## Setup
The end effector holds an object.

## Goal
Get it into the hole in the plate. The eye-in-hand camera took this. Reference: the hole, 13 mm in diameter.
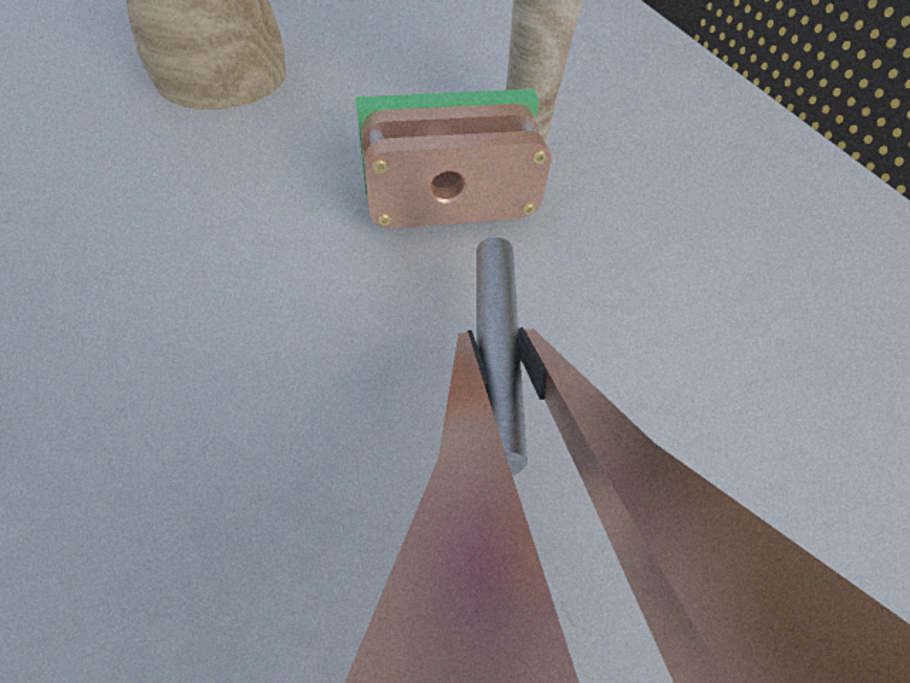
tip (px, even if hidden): (494, 249)
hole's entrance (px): (447, 187)
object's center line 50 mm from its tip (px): (498, 367)
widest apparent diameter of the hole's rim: 34 px
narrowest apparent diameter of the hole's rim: 27 px
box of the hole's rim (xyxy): [431, 172, 464, 200]
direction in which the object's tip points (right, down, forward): [0.02, -0.78, 0.63]
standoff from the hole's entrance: 37.6 mm
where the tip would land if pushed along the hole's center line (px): (474, 180)
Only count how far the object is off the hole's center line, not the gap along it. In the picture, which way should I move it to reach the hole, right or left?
left
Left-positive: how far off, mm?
-10.4 mm
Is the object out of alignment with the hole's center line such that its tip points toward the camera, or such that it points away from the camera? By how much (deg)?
away, 6 deg
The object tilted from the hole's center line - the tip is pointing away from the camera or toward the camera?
away
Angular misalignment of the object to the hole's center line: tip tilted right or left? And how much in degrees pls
right, 10 deg
